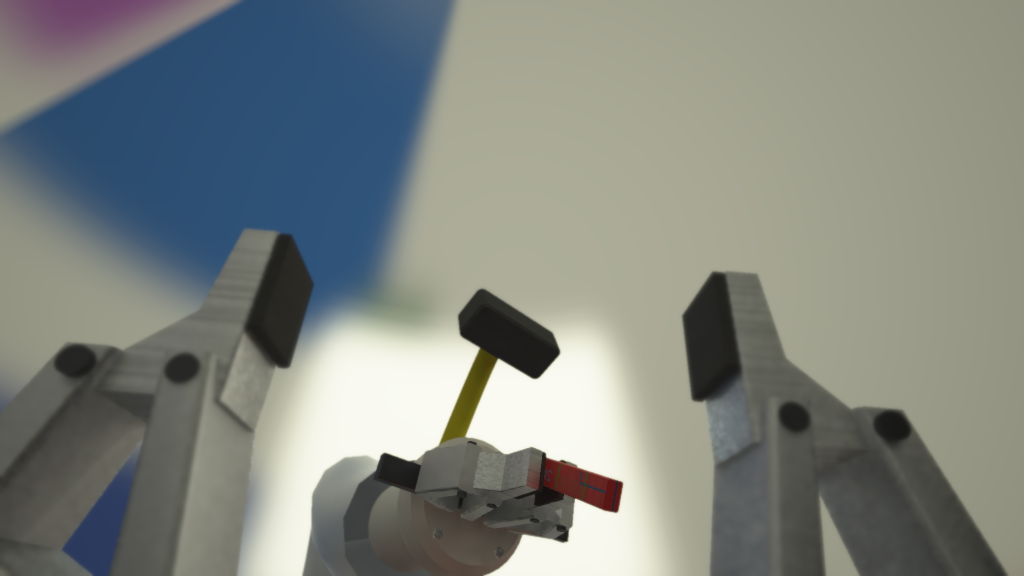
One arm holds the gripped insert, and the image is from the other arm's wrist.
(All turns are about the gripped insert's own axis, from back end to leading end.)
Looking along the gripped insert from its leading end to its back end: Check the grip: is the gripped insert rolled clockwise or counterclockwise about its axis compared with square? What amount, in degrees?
counterclockwise, 8°
